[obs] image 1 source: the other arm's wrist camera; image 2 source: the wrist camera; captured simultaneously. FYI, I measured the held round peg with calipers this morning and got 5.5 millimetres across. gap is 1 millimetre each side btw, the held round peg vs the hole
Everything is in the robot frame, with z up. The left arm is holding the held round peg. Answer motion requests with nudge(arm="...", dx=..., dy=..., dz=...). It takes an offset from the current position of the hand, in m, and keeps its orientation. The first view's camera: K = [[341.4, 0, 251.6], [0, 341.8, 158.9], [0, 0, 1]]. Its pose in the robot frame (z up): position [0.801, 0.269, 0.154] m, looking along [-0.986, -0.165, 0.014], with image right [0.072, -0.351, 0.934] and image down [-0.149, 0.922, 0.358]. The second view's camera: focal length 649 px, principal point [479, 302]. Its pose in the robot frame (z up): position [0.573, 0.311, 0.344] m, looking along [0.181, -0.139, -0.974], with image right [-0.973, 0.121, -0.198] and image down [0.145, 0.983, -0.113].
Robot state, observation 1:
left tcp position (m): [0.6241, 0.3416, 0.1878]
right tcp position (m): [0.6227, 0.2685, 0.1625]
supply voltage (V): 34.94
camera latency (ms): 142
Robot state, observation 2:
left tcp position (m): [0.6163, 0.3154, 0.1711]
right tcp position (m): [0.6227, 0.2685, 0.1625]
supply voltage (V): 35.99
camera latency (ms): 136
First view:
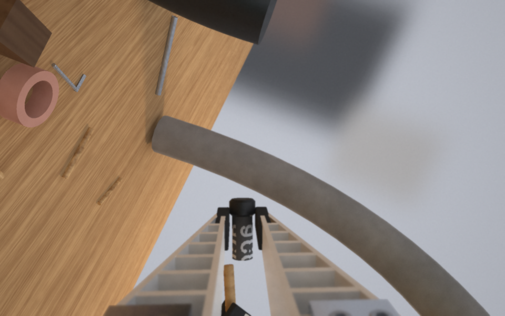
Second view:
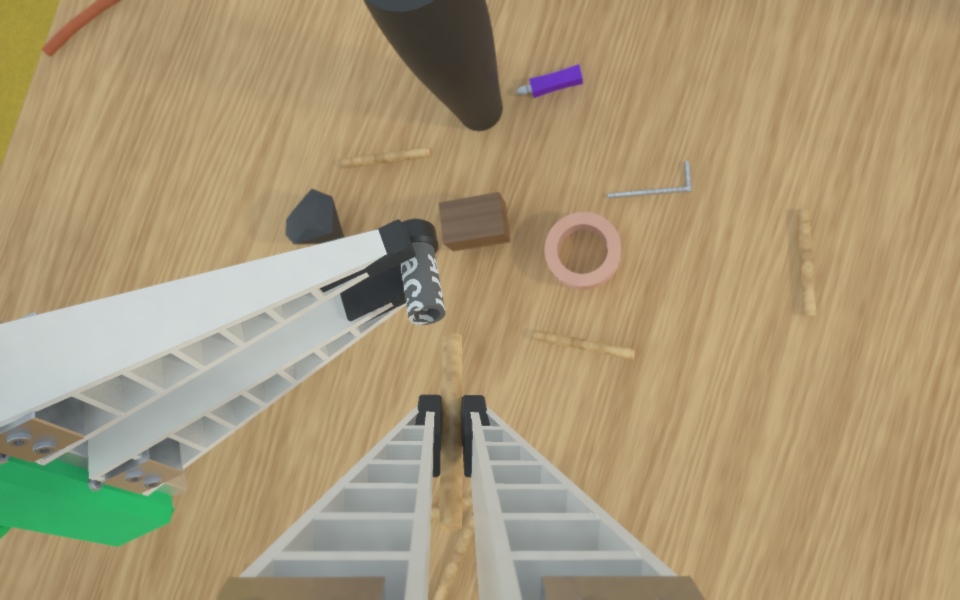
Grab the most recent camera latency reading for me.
136 ms
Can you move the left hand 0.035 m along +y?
nudge(arm="left", dx=0.0000, dy=0.0350, dz=0.0000)
